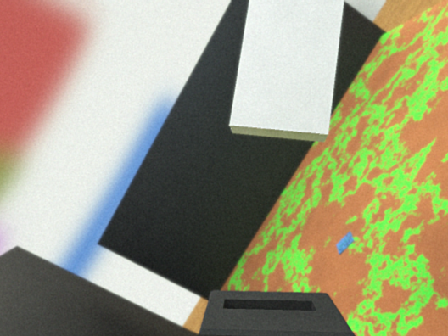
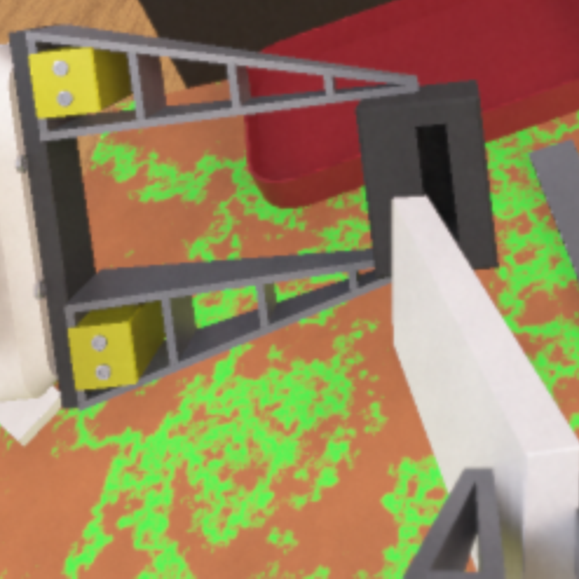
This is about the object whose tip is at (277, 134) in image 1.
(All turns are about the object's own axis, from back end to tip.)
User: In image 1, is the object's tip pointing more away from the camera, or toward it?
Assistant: toward
